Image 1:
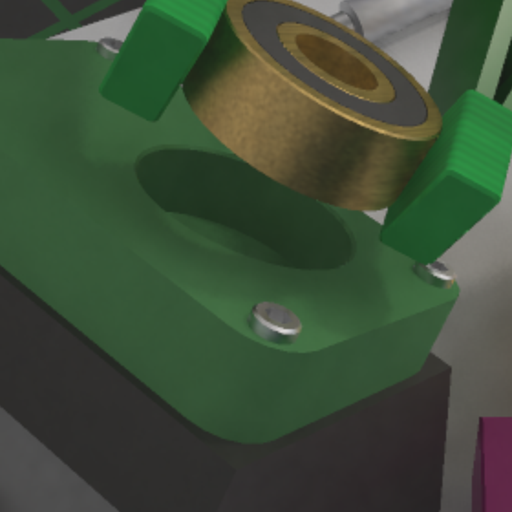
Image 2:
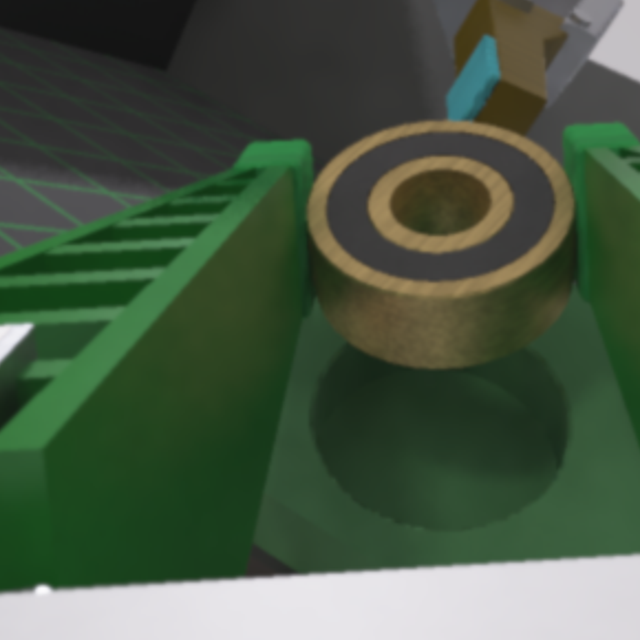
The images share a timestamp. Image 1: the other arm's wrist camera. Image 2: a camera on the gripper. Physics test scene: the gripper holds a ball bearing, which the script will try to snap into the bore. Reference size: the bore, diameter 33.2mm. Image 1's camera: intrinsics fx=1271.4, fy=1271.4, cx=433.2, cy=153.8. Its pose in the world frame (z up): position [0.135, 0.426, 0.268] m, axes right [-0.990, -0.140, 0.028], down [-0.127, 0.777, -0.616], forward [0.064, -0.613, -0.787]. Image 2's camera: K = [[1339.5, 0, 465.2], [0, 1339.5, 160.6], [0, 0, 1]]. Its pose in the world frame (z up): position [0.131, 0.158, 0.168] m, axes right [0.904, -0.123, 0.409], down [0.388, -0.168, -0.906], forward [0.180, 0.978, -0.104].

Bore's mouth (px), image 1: (248, 204)
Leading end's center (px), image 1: (293, 132)
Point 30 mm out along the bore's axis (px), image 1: (331, 18)
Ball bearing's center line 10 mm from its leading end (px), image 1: (330, 72)
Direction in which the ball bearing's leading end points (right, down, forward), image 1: [-0.53, 0.79, 0.33]
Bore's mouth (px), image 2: (441, 414)
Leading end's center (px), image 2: (444, 271)
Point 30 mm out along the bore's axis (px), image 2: (461, 256)
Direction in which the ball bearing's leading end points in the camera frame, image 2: [0.03, 0.77, 0.63]
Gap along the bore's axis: 16.1 mm
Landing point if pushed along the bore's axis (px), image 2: (435, 351)
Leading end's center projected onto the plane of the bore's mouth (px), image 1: (247, 234)
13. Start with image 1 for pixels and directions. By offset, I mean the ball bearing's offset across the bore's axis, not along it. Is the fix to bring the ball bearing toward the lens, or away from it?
Away from the lens, 10.2 mm.
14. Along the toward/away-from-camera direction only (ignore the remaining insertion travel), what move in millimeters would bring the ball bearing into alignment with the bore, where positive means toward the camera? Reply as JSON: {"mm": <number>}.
{"mm": -10.2}
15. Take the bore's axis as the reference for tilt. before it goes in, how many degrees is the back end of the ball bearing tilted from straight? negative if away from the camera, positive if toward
+3°
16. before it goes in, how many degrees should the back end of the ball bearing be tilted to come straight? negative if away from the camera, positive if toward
-3°
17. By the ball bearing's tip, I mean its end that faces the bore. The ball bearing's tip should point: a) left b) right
b
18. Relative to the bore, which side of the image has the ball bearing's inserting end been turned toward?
Left
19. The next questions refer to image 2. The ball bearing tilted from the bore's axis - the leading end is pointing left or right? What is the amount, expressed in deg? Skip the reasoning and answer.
Right, 7°
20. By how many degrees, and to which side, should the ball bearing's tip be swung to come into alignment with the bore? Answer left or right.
7 degrees, left
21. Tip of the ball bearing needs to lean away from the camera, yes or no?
Yes
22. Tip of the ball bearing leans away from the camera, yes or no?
No
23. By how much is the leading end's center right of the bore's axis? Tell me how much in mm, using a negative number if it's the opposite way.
-1.8
